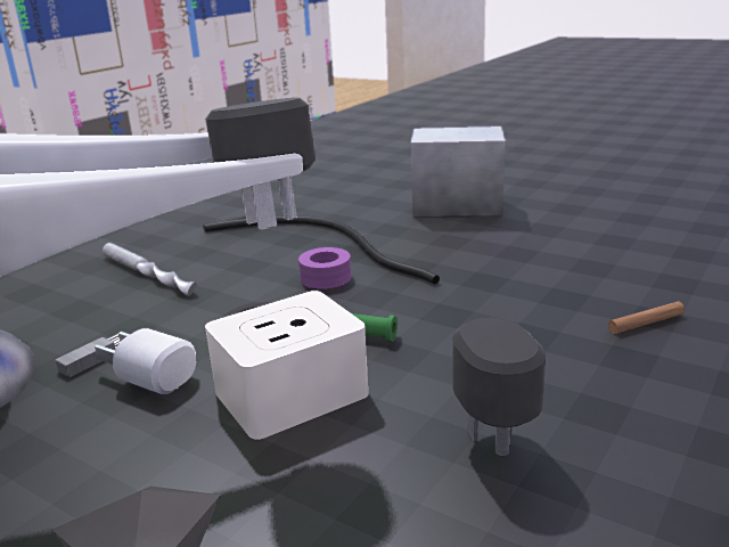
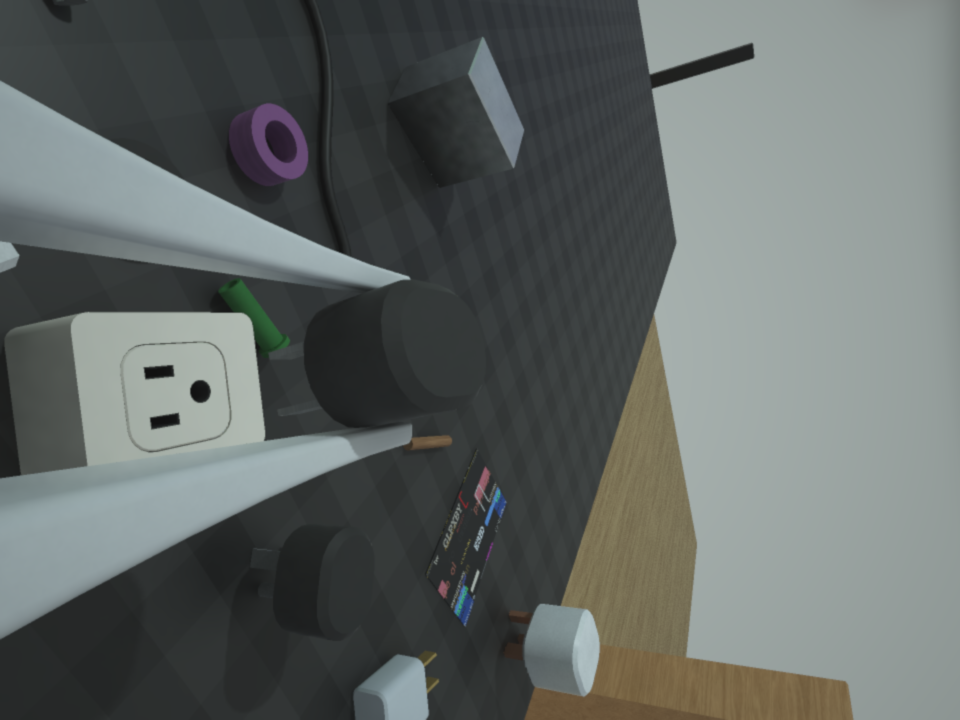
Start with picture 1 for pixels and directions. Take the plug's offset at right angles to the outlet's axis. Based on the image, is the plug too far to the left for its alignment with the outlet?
No
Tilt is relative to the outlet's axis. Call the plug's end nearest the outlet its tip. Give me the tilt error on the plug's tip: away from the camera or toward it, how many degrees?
Toward the camera, 6.9°
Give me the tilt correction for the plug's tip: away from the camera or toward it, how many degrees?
Away from the camera, 6.9°
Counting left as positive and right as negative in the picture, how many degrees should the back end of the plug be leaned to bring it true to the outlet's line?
-3.1°
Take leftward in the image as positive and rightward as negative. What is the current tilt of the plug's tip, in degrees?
-3.1°
